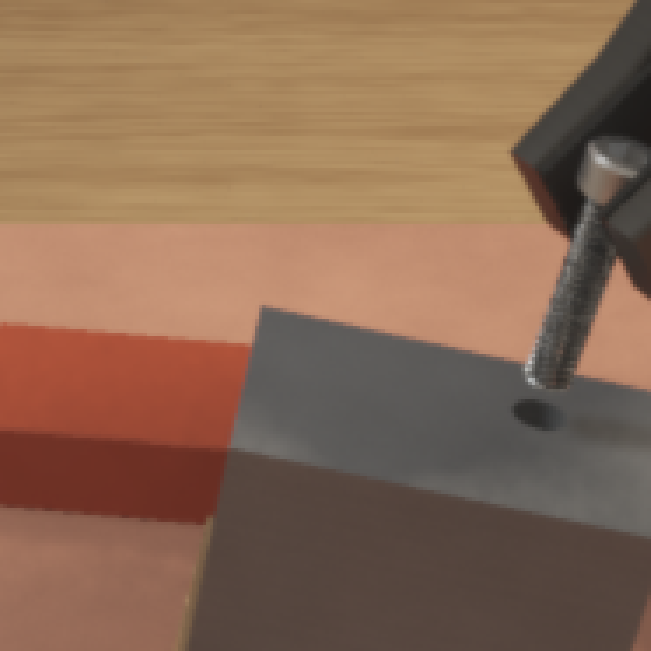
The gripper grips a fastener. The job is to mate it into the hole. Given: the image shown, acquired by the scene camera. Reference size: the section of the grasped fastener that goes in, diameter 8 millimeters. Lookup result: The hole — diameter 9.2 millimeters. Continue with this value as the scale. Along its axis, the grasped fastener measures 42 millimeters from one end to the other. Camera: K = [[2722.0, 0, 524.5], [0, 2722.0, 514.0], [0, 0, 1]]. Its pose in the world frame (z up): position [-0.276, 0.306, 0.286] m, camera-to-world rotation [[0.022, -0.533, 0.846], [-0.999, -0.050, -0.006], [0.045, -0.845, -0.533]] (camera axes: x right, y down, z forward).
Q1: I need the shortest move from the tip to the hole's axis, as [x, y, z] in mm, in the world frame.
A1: [1.5, -0.6, -0.1]

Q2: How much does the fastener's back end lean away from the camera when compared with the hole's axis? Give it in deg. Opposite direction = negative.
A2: -1

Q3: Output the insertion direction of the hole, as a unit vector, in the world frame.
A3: [0.00, 0.19, -0.98]

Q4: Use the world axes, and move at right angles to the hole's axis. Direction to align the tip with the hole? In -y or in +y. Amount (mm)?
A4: -y, 0.6 mm

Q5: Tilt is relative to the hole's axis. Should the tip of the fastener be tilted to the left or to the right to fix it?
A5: The tip should be tilted to the right.
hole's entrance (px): (540, 414)
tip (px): (547, 379)
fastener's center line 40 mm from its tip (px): (625, 164)
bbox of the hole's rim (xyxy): [512, 399, 567, 430]
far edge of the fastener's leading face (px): (550, 368)
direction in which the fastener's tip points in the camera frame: [-0.29, 0.79, 0.53]
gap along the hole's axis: 7.4 mm
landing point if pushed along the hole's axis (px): (536, 418)
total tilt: 4 deg
